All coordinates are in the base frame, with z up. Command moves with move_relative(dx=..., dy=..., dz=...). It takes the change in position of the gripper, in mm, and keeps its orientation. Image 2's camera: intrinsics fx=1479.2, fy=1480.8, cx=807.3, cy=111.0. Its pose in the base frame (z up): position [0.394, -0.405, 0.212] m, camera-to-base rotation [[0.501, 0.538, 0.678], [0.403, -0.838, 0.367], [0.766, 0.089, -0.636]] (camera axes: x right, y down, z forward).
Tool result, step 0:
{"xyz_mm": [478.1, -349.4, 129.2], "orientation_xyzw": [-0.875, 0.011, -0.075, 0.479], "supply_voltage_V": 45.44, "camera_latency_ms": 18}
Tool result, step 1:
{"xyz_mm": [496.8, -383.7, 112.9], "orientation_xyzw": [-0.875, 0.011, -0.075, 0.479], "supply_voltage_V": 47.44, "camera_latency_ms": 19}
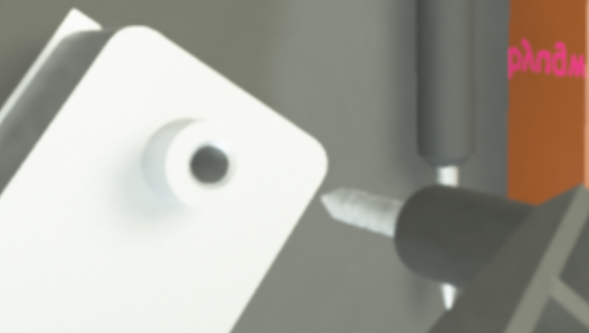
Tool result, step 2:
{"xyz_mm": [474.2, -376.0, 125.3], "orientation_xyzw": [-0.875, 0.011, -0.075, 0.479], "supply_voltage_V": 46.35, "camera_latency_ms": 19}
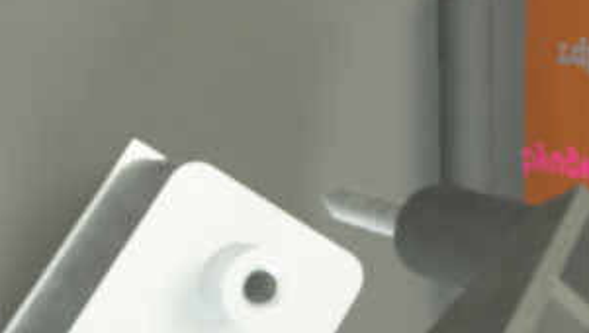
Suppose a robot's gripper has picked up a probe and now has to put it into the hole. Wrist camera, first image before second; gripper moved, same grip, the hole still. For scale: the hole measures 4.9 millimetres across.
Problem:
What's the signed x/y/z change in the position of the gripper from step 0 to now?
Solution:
[-3.9, -26.6, -3.9]

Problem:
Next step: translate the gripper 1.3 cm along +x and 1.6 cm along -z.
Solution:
move_relative(dx=13.0, dy=0.0, dz=-16.0)
